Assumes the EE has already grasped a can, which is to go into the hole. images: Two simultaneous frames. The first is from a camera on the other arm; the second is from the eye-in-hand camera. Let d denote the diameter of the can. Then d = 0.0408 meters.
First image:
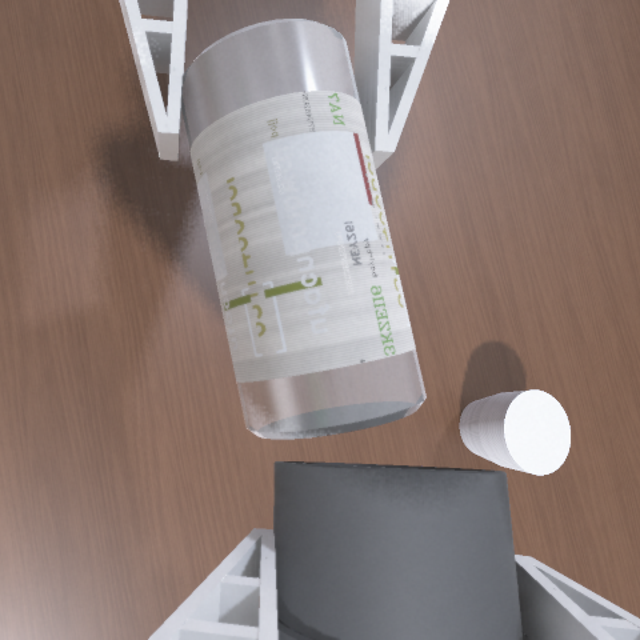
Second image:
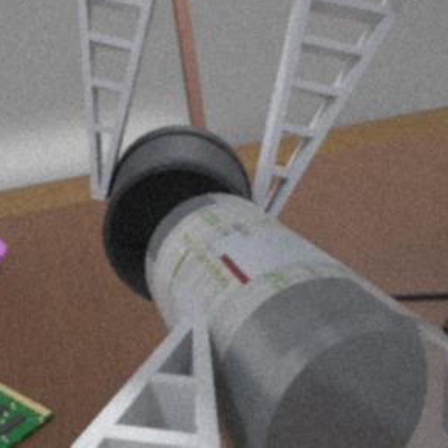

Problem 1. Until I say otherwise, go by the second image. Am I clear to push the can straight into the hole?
No. Swing the can's tail end 15° to the left and 8° away from the viewer, pivoting on its leading end. Shift the can 10.0 mm to the left and 2.7 mm toward the viewer. Then guide it straight in.
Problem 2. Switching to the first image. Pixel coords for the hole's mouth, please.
(382, 465)
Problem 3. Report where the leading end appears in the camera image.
(334, 418)
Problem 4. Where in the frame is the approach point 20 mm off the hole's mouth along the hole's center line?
(379, 376)
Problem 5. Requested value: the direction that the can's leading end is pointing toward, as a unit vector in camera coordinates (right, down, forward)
[0.20, 0.98, -0.07]
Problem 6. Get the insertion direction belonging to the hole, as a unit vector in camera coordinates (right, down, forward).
[-0.04, 0.97, -0.25]
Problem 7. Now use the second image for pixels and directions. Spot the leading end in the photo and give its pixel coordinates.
(212, 261)
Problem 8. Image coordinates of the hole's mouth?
(178, 237)
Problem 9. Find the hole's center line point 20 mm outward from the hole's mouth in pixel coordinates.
(177, 269)
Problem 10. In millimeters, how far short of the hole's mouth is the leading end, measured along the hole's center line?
10.0 mm
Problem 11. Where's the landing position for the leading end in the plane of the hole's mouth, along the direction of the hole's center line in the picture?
(211, 245)
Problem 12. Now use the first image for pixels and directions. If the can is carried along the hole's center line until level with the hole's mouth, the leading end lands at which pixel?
(335, 463)
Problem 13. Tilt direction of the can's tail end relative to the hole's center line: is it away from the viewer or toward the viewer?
toward
